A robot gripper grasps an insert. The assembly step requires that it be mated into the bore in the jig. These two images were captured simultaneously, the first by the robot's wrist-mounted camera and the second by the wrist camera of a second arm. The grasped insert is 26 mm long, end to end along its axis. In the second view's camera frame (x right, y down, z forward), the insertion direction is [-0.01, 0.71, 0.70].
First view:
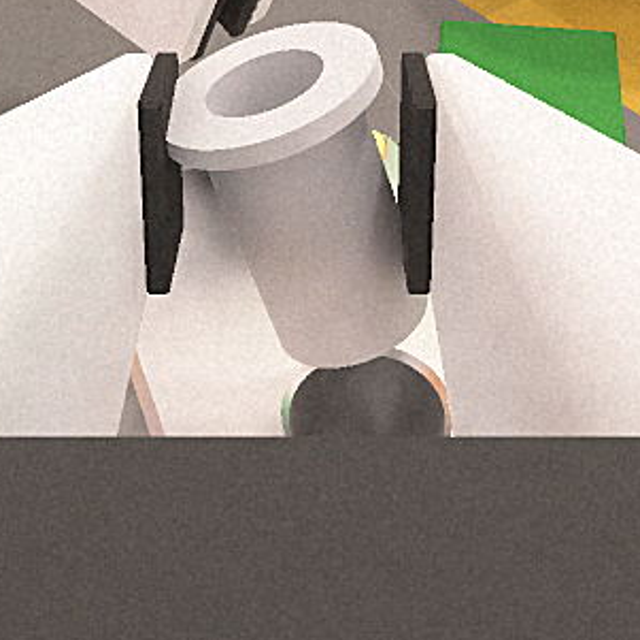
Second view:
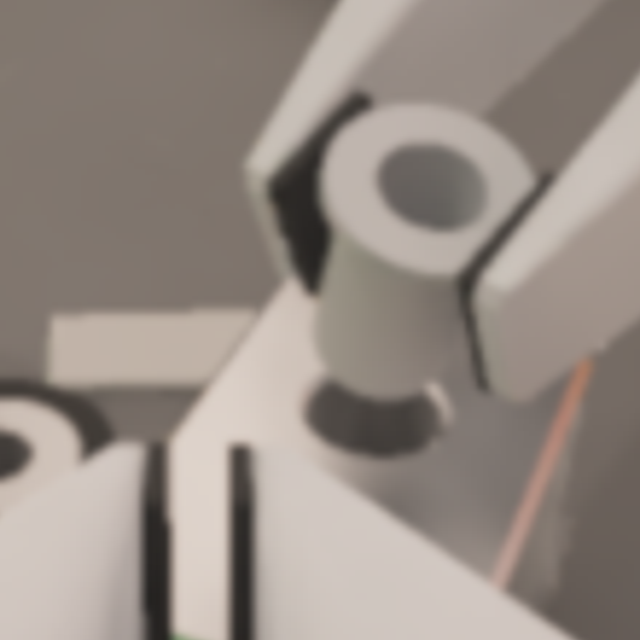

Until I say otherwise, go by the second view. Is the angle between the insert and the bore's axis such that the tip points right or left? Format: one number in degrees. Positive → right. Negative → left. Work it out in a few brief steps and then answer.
Tip at (380, 338)
20 mm back along its center line: (420, 223)
If it were straight, that would be at (395, 172)
The difference has a component of 28.7 px right
At about 10.58 px/mm, that's 28.7 / 10.58 = 2.7 mm
Its upper end leans asin(2.7 / 20) = 8° that way, so its tip points left
Answer: -8
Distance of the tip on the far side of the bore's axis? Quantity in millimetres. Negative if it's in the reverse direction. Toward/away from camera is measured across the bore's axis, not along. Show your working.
The second view: tip at (380, 338), bore at (374, 408)
The first view: tip at (352, 313), bore at (367, 411)
Let g be the gap along the axis, d the offset away from the second view's camera, and s the offset to the right in the second view
s ≈ -0.1 mm
In the second view it looks 7.3 mm out along the axis: 0.78 g + 0.63 d = 7.3
In the first view it looks 8.8 mm out along the axis: 0.59 g - 0.62 d - 0.52 s = 8.8
Solving: g = 11.7 mm, d = -2.9 mm
Answer: -2.9
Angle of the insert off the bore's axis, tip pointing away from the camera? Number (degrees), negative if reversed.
20
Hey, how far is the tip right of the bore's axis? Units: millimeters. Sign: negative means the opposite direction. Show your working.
Tip at (380, 338), bore at (374, 408)
Gap along the axis ≈ 11.8 mm
Pushed straight in, it lands at (372, 425)
Its miss has a component of 0.9 px left
Scale that way ≈ 9.09 px/mm
Offset = 0.9 / 9.09 = 0.1 mm
Answer: -0.1
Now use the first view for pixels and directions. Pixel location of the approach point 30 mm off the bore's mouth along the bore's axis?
(378, 192)
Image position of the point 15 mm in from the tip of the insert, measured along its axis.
(303, 184)
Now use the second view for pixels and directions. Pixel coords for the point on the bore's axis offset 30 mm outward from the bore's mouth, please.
(396, 173)
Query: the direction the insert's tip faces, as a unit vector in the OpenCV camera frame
[-0.09, 0.41, 0.91]
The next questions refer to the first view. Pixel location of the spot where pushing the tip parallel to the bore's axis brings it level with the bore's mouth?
(349, 391)
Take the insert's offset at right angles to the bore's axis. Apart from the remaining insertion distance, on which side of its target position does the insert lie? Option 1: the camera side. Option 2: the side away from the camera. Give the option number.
2
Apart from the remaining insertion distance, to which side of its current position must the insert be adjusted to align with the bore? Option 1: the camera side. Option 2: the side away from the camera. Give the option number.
1
